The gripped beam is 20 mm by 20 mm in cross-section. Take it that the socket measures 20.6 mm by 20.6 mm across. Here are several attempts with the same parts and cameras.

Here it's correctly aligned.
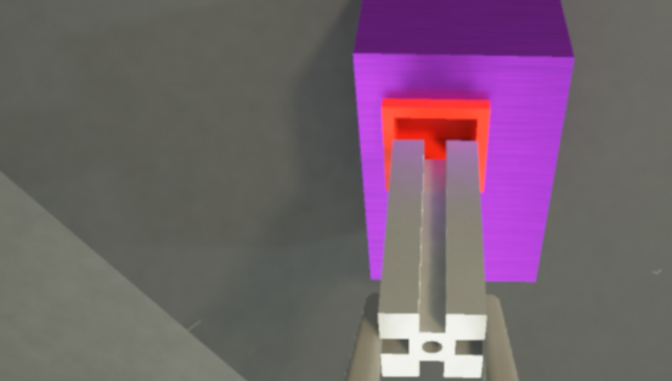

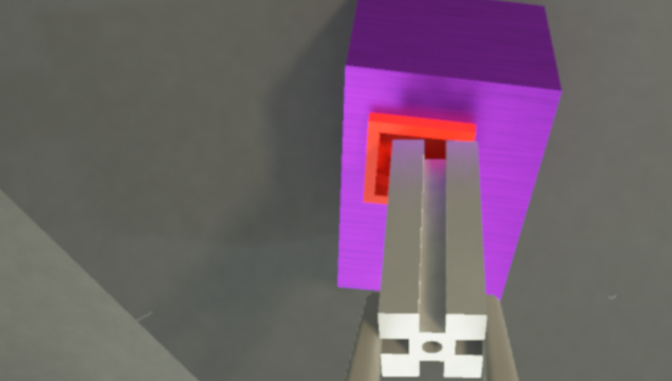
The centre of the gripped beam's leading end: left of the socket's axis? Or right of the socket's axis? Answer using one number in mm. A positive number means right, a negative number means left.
4.5

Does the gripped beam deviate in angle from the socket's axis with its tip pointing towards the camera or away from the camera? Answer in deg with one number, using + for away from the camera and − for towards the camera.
0

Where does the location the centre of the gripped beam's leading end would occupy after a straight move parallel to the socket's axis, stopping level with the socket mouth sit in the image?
[435, 157]

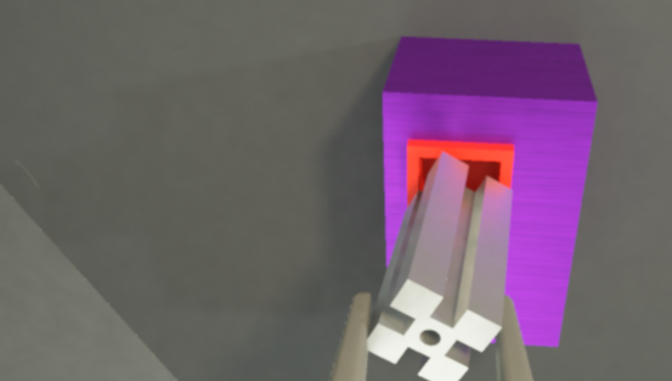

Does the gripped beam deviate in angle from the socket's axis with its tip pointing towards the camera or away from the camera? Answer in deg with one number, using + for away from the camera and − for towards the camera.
0

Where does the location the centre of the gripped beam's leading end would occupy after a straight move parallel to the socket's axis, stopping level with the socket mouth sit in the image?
[458, 196]

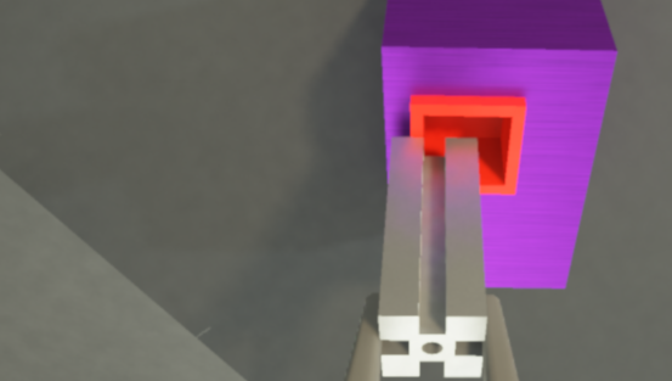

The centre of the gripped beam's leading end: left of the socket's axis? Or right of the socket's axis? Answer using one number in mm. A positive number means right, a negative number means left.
-7.8

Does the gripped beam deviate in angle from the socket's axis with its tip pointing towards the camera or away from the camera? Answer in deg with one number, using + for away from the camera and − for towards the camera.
-2

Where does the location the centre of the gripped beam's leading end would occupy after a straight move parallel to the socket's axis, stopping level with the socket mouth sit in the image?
[433, 169]

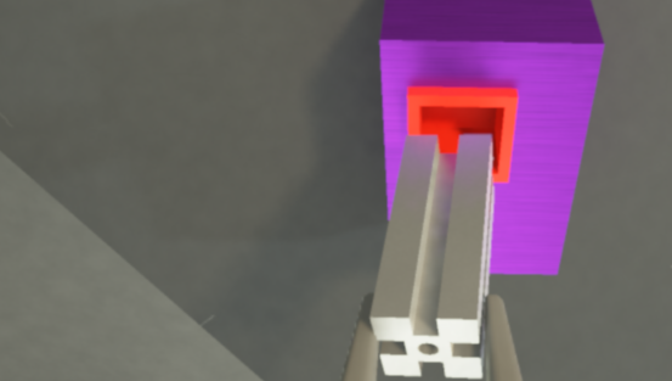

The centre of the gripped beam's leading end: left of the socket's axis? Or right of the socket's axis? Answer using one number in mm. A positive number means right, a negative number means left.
-2.3

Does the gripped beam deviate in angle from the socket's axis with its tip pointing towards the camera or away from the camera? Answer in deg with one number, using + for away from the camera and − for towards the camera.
-3

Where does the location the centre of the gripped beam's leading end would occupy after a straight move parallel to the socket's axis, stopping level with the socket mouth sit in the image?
[451, 145]

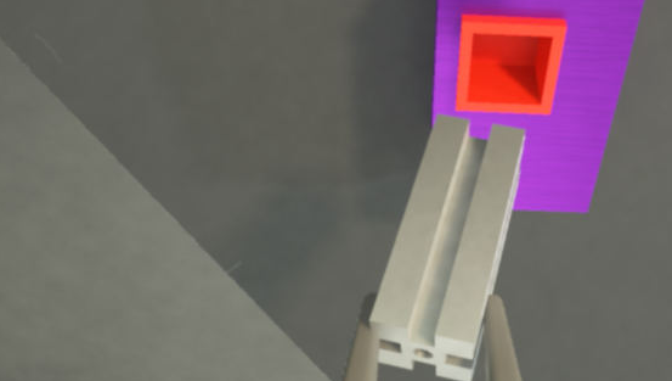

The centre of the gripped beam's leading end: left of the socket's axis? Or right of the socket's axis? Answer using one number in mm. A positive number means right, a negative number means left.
-8.8

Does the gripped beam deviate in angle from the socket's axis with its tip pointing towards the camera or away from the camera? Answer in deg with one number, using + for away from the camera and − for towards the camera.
-11

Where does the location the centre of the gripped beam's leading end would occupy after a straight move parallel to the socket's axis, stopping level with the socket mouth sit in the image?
[475, 75]

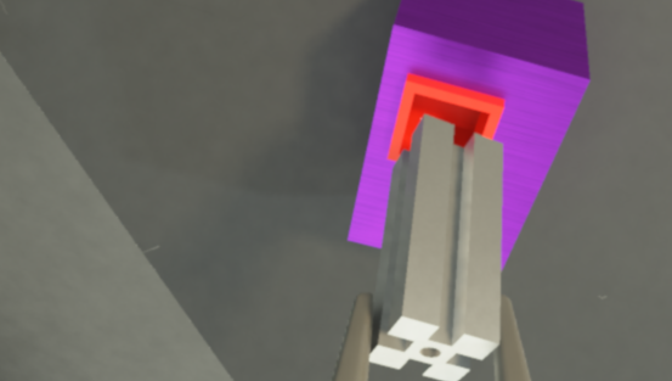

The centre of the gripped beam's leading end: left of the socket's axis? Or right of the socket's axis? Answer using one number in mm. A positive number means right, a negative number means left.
1.7

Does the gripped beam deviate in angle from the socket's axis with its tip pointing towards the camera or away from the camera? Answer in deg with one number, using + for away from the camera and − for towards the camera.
-9

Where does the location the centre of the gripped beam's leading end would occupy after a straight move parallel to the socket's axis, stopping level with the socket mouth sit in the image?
[454, 104]

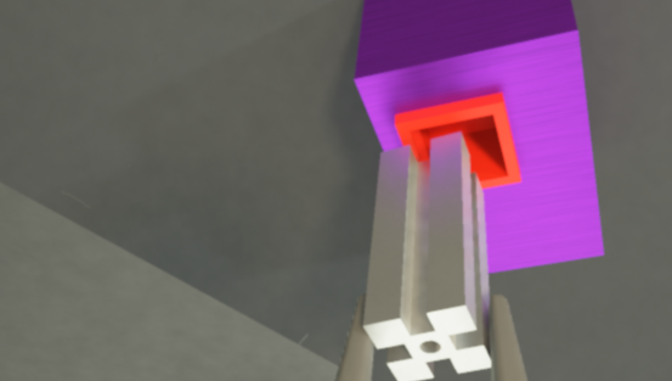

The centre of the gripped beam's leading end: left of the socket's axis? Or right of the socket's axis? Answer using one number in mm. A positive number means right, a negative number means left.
-6.8

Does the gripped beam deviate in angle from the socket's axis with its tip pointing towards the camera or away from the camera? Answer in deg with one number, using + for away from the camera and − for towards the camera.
4

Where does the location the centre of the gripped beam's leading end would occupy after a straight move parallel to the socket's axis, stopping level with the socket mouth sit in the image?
[433, 158]
